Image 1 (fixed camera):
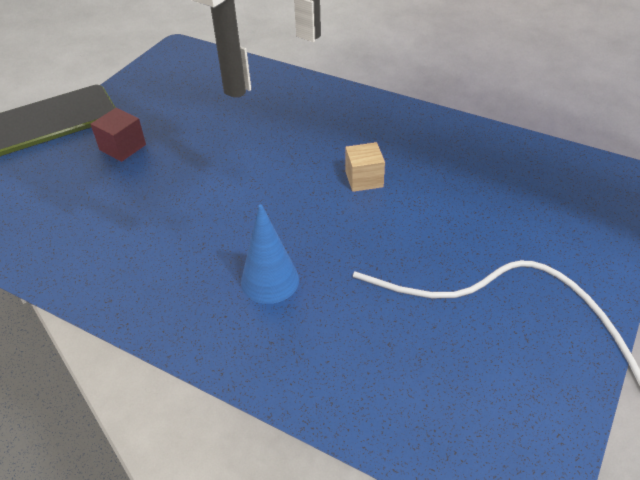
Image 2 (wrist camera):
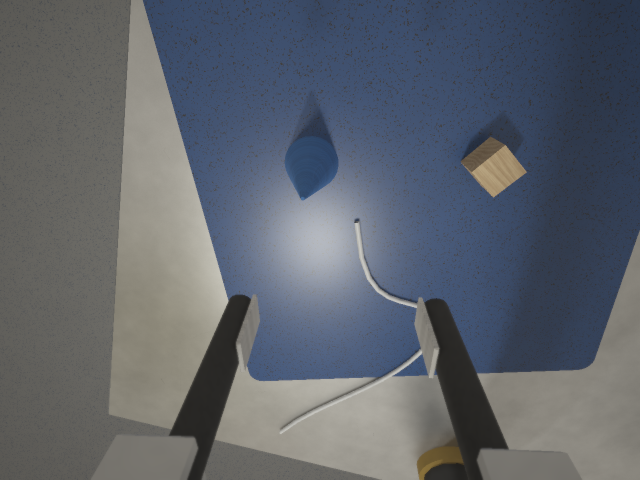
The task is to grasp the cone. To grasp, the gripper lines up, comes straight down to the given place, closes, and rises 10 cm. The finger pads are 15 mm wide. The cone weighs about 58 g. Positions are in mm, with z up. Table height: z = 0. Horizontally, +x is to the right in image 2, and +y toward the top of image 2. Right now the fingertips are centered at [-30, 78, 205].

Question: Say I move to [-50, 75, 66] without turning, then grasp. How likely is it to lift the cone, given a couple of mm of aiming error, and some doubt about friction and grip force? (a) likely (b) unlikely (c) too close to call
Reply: c
